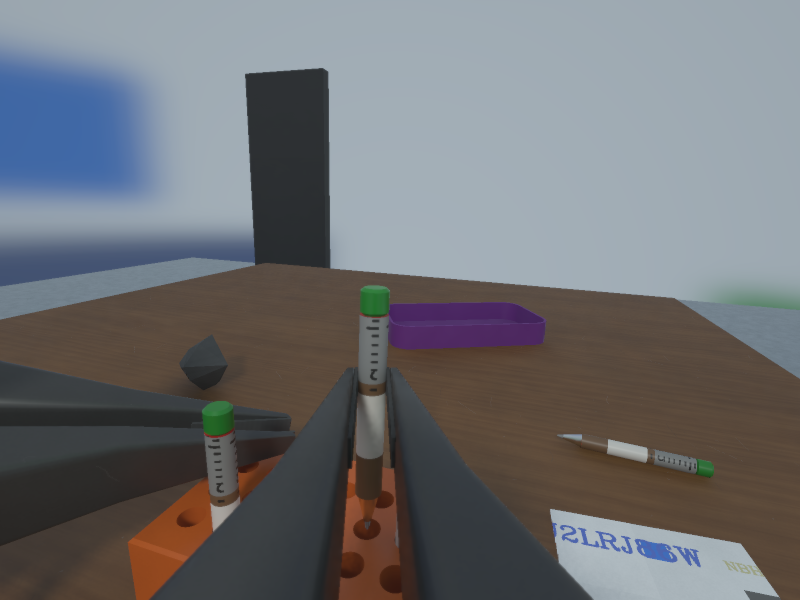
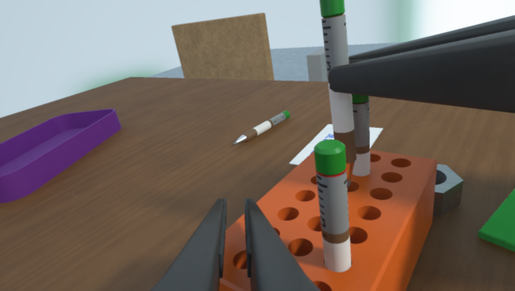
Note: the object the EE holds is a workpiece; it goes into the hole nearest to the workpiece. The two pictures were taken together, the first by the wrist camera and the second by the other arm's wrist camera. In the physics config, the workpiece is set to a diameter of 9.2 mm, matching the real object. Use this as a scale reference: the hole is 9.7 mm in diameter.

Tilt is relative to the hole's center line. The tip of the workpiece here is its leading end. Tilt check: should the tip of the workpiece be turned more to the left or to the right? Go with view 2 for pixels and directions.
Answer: left

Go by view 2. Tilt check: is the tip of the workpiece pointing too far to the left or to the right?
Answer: right

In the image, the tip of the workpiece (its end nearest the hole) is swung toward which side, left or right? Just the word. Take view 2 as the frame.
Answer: right
